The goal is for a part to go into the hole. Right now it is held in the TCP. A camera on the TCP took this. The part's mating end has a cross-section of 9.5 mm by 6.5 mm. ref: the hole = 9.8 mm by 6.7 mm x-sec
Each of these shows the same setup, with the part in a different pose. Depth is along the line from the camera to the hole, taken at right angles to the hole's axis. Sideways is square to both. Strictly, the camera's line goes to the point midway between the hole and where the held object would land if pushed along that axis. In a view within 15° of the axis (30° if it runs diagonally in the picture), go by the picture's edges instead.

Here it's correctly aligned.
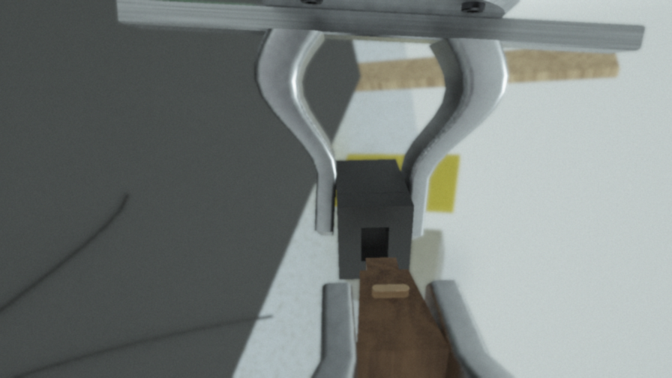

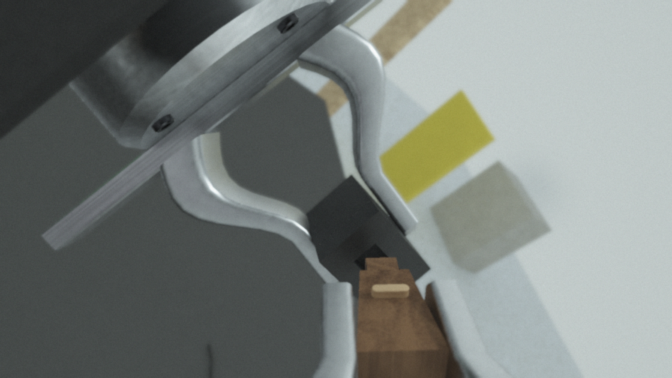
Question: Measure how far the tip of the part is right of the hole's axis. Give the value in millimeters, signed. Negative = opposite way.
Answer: -0.4
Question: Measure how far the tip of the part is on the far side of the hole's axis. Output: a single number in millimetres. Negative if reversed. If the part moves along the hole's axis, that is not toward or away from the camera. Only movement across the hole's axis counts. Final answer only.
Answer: -1.8
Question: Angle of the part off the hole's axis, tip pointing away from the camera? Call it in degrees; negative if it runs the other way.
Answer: -3
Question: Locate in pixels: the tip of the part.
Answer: (380, 274)
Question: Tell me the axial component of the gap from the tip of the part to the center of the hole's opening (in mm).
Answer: 6.4

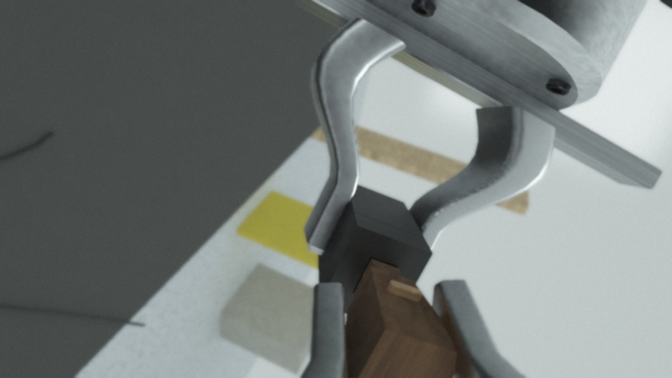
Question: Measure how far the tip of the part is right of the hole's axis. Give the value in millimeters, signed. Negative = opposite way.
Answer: 0.0
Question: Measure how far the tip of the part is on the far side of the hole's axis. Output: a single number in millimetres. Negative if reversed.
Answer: 0.0
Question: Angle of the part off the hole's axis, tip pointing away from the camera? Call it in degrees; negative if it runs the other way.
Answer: 0
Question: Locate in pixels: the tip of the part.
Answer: (375, 280)
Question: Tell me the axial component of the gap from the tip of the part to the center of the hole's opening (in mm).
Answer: 0.2

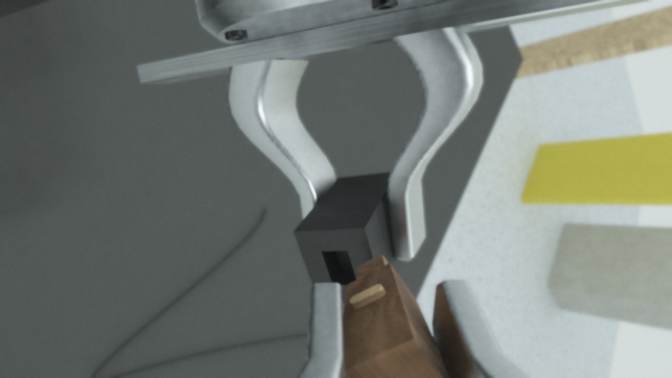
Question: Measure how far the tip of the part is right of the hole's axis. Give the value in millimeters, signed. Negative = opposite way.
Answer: +8.7
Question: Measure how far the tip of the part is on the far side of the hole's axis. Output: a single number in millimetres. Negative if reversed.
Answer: -5.8
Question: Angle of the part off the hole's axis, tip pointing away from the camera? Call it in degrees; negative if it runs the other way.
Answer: +10
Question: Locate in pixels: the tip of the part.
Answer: (379, 274)
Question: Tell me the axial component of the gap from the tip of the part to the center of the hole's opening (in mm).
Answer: 1.9

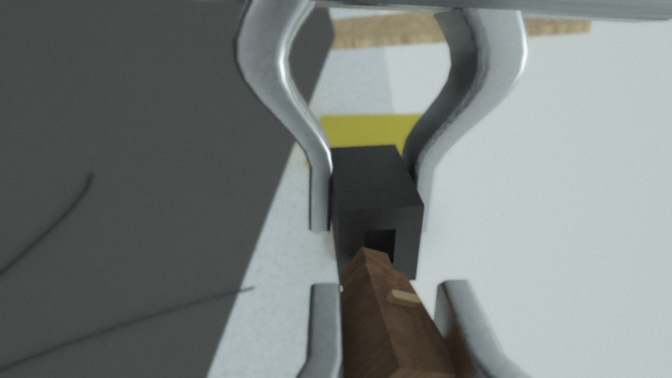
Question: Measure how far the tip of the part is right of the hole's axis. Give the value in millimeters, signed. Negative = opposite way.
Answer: -4.4
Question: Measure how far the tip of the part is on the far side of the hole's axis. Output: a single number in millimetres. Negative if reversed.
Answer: +1.1
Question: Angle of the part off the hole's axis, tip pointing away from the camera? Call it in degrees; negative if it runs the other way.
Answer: -9
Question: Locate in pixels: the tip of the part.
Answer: (362, 263)
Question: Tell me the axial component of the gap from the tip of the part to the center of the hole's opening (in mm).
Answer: 2.5

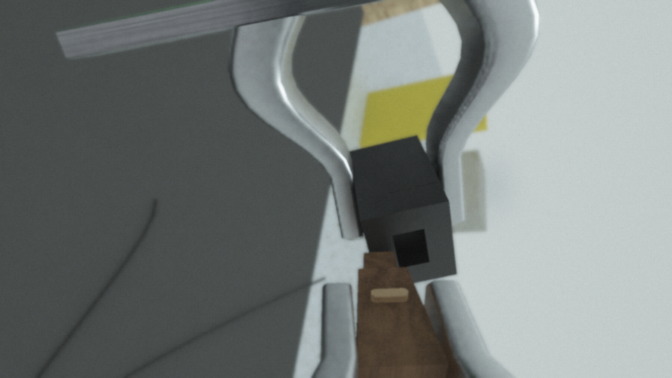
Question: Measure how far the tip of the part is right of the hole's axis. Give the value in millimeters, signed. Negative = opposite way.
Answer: -8.0
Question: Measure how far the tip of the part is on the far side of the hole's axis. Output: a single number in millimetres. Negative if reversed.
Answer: +2.5
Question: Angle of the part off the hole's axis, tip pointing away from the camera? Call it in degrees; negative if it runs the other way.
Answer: -1
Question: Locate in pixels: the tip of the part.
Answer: (377, 267)
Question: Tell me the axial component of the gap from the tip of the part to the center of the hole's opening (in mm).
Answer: 0.6

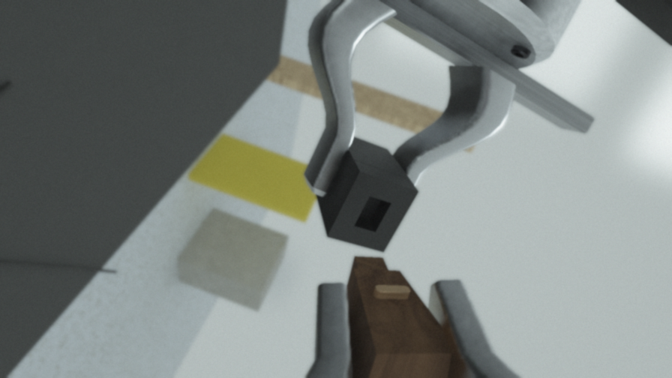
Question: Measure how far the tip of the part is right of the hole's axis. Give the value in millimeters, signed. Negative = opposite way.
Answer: -7.4
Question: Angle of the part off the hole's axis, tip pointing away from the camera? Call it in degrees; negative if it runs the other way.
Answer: 0
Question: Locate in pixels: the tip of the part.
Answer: (363, 273)
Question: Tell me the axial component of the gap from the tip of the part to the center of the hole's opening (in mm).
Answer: 22.8

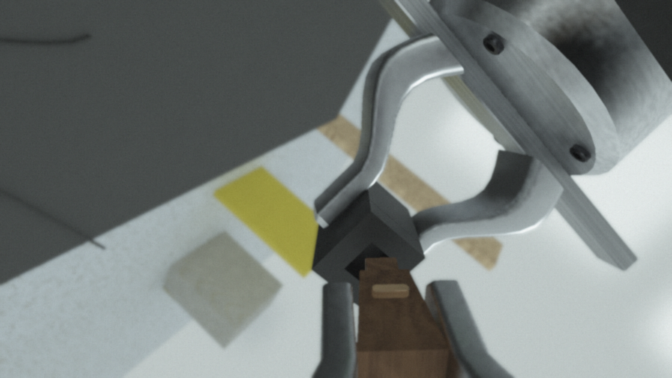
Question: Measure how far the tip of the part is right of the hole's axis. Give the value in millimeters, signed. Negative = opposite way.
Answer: +2.5
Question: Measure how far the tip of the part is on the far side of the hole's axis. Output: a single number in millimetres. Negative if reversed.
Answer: -2.2
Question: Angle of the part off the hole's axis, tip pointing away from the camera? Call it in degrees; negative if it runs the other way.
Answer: -6
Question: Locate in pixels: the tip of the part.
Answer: (380, 274)
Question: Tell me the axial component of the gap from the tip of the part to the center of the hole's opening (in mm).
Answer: 8.6
